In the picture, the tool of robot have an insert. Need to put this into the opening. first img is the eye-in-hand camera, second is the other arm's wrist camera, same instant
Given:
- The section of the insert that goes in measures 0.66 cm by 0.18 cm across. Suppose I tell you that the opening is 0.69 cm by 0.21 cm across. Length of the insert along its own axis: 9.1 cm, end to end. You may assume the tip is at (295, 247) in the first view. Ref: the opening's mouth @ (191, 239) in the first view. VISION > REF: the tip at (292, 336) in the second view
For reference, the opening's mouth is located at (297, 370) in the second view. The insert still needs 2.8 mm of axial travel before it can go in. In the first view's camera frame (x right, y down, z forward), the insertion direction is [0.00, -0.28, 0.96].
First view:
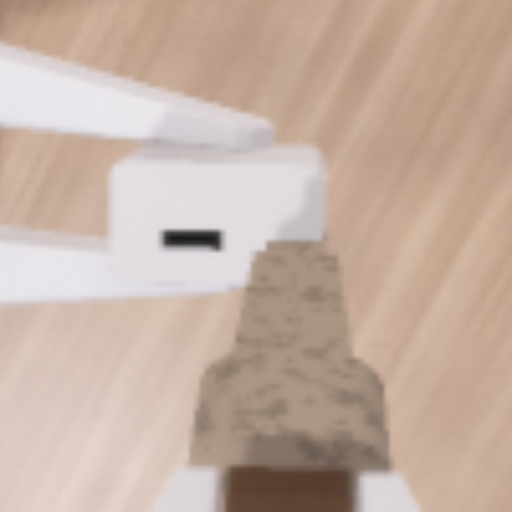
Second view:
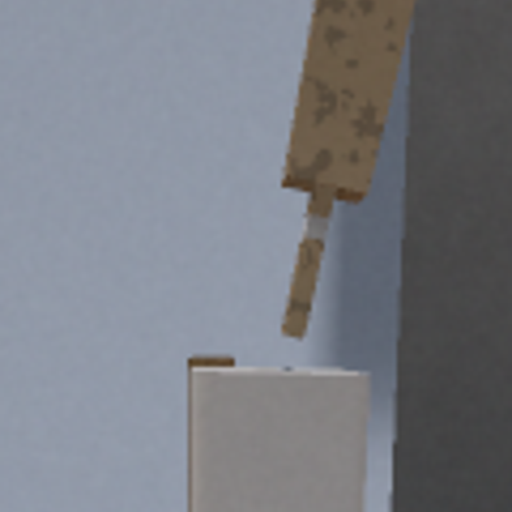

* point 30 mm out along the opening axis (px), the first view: (172, 274)
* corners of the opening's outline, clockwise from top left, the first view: (161, 230), (222, 231), (222, 249), (161, 248)
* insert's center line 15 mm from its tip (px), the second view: (328, 163)
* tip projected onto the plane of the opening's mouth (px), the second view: (291, 368)
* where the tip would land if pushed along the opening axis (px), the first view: (296, 244)

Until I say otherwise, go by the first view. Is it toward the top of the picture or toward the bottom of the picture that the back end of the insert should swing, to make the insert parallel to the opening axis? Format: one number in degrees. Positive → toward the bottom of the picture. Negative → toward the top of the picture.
-11

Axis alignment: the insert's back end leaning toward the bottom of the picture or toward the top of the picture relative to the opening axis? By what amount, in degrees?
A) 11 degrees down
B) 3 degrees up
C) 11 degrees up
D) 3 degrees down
A
